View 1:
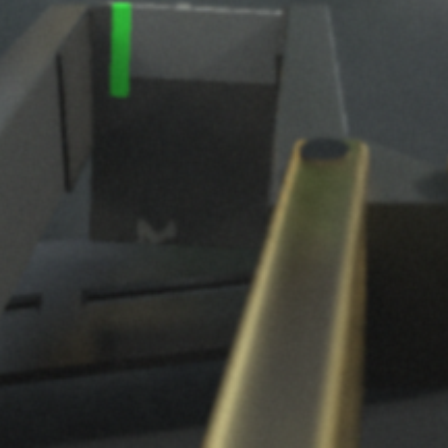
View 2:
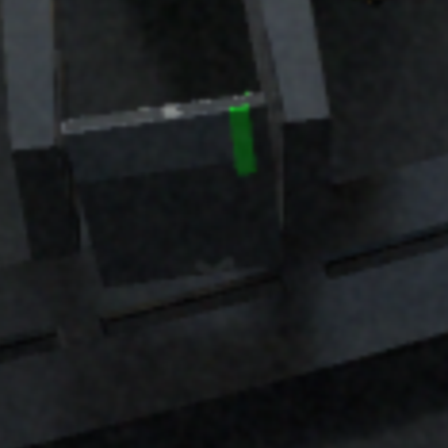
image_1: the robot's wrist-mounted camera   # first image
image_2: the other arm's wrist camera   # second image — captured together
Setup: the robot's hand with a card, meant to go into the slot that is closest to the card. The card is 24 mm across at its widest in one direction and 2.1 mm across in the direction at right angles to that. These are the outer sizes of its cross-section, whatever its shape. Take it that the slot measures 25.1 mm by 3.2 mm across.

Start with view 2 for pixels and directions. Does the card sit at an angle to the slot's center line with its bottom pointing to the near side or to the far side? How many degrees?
far side, 7 deg

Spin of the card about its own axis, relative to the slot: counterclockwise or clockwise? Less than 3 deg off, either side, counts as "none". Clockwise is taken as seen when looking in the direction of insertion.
clockwise

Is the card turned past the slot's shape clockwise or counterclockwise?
clockwise

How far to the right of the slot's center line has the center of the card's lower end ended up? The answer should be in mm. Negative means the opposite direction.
0

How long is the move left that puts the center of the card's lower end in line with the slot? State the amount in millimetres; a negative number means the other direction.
0

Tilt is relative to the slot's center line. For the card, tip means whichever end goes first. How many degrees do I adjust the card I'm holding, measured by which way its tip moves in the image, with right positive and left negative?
-3°
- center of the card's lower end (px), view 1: [180, 242]
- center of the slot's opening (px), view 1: [181, 286]
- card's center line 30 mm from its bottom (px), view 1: [188, 21]
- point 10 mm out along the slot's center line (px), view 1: [178, 218]
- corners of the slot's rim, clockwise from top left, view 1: [86, 290], [271, 271], [274, 282], [86, 303]
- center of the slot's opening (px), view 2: [195, 302]
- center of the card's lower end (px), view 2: [192, 270]
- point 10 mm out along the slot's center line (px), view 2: [191, 251]
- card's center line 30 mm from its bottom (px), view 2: [166, 123]
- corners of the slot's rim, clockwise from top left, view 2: [103, 316], [279, 271], [287, 287], [109, 333]
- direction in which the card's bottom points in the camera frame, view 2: [0.05, 0.72, 0.69]
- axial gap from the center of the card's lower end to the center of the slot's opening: 6 mm
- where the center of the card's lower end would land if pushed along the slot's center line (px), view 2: [195, 302]
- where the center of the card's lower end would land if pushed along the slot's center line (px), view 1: [181, 286]

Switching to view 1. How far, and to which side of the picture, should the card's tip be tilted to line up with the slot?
4° to the right

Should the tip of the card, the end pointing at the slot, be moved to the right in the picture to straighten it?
Yes
